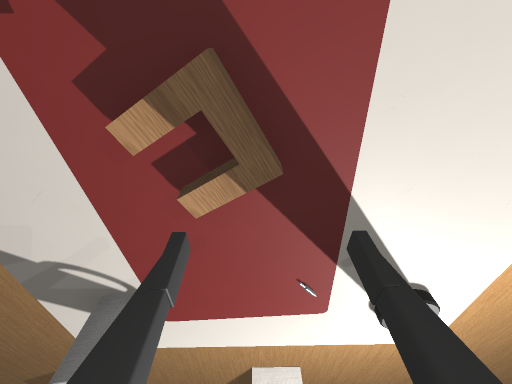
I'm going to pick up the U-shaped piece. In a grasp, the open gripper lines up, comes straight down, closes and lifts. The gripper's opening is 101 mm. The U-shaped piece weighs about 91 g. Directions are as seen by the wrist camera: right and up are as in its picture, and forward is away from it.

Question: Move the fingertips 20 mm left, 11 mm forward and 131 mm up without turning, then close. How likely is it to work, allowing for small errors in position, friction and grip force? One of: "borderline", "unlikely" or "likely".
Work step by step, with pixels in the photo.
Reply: Open fingertips: [164, 44] and [313, 45]
Their height above the table: 11 mm
Way in: clear.
The fingers overlap it by 11 mm from their tips.
They only catch its edge, so the first finger pushes it aside.
Answer: unlikely

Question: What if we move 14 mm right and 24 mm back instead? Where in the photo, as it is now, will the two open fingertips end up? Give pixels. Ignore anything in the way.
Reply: [202, 252] and [395, 250]

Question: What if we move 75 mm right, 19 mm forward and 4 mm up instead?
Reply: [302, 229] and [441, 228]

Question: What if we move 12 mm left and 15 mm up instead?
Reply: [170, 218] and [330, 216]

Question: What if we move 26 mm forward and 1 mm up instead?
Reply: [199, 232] and [334, 231]
